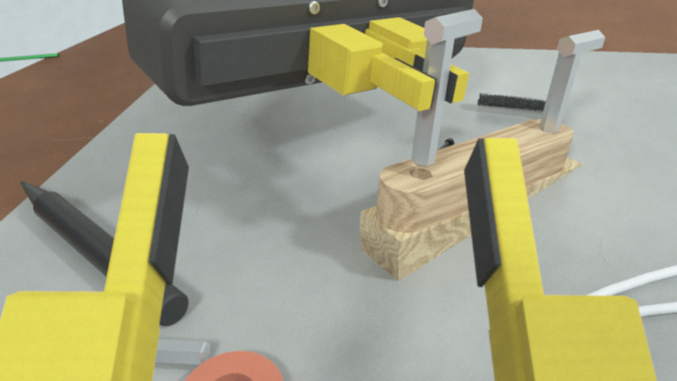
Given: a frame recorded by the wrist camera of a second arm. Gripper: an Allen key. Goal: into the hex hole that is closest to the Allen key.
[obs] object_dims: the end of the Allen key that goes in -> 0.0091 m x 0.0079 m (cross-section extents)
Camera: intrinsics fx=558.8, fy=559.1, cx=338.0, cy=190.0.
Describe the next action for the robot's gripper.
Roll the Allen key 8° clockwise, as seen from its back end. Then slide it straight in.

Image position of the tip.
[422, 161]

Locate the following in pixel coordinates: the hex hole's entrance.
[420, 173]

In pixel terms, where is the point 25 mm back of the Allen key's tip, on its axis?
[431, 100]

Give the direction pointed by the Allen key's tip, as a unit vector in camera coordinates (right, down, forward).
[-0.05, 0.86, 0.51]

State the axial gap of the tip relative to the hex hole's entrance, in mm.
5.3 mm

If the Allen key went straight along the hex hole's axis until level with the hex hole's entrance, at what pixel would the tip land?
[420, 174]

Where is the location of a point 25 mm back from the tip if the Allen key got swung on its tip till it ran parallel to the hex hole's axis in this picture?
[432, 100]
